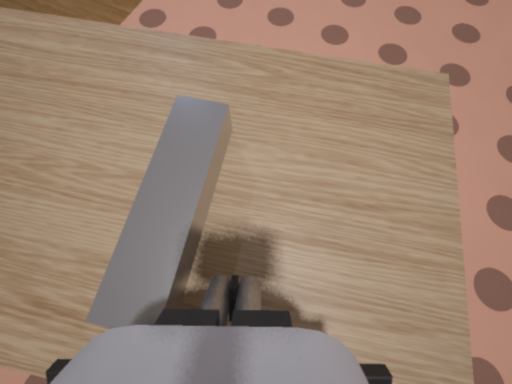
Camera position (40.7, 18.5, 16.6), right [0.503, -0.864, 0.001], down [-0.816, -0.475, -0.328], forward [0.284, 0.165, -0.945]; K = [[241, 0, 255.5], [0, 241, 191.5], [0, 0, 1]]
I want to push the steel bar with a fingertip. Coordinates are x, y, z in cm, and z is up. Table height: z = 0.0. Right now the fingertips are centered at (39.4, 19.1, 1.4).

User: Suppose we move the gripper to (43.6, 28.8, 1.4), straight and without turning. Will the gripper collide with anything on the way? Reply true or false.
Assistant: true
